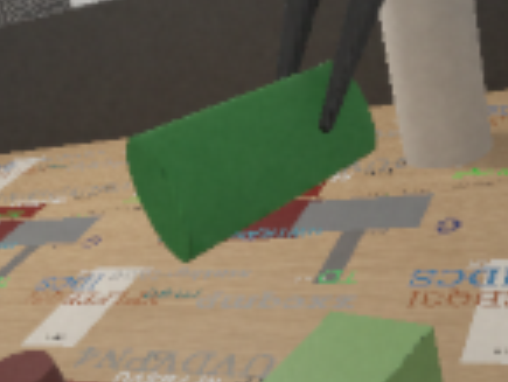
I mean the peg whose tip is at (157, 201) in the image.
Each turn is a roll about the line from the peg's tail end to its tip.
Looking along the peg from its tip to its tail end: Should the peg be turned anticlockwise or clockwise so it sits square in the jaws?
Clockwise
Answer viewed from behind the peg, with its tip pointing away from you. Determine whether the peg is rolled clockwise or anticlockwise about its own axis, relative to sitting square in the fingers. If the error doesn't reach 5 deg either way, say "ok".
Clockwise
